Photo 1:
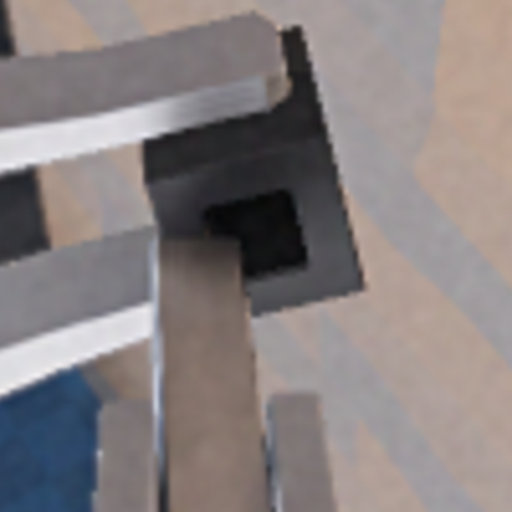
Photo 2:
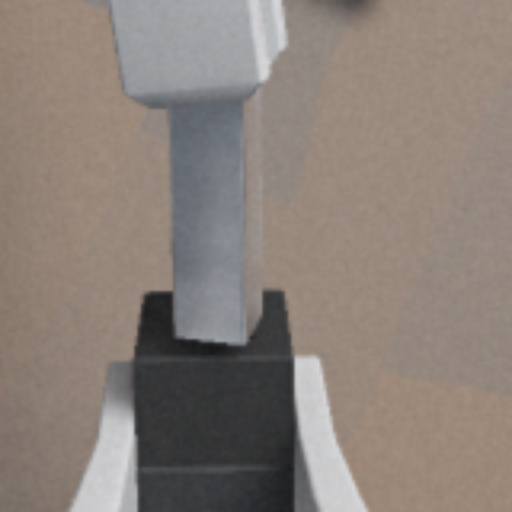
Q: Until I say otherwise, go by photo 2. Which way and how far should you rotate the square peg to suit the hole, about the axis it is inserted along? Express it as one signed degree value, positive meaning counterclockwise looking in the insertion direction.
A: +15°
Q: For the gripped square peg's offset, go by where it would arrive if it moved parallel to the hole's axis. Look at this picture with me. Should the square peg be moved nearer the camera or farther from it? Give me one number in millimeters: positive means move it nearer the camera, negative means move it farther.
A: -6 mm
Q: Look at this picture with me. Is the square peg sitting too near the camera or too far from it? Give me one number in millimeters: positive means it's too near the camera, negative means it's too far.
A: +6 mm
